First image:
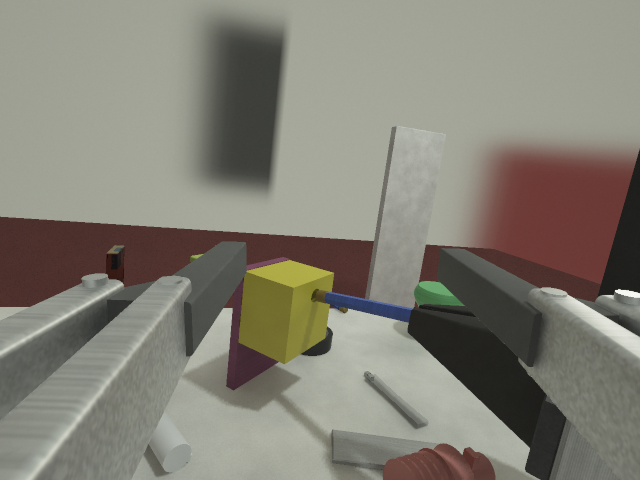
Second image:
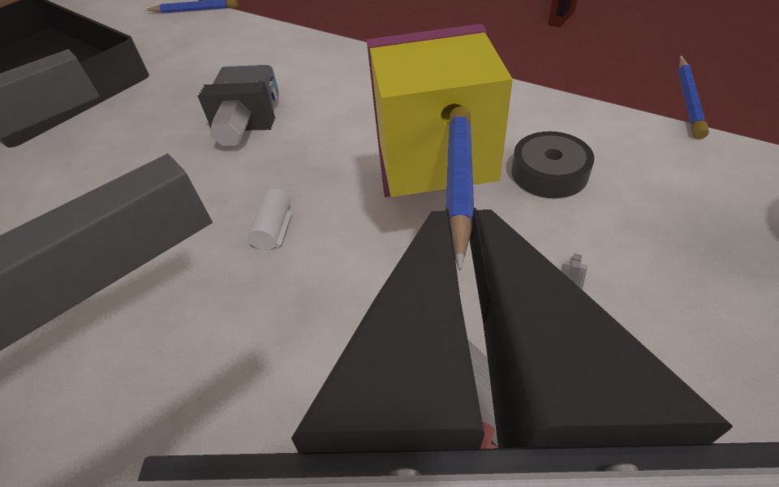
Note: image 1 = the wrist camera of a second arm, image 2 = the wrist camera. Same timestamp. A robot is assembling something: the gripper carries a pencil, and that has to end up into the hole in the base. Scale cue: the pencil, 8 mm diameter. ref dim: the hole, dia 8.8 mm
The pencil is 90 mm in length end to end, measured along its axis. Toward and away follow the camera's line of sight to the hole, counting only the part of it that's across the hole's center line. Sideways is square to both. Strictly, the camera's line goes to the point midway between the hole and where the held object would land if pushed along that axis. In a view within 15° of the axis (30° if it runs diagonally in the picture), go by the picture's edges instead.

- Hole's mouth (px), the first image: (315, 295)
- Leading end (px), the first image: (318, 295)
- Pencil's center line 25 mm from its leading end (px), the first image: (347, 301)
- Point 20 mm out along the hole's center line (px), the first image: (342, 304)
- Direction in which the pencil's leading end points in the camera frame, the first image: [-0.70, -0.04, 0.71]
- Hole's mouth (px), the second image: (452, 114)
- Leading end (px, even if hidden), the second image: (459, 115)
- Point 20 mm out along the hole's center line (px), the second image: (464, 146)
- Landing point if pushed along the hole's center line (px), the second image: (459, 114)
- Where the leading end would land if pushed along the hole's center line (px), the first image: (317, 295)
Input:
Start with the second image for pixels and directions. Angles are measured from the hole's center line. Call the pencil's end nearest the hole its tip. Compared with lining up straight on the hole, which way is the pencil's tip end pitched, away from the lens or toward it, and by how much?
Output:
Away from the lens, 15°
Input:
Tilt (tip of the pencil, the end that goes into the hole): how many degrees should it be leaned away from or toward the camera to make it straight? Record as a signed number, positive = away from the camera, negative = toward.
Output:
-15°
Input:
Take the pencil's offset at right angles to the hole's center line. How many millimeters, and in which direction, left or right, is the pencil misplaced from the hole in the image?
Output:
2.5 mm, right
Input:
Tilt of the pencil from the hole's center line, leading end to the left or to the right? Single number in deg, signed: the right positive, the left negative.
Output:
9
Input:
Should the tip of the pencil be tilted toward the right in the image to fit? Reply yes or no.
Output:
no
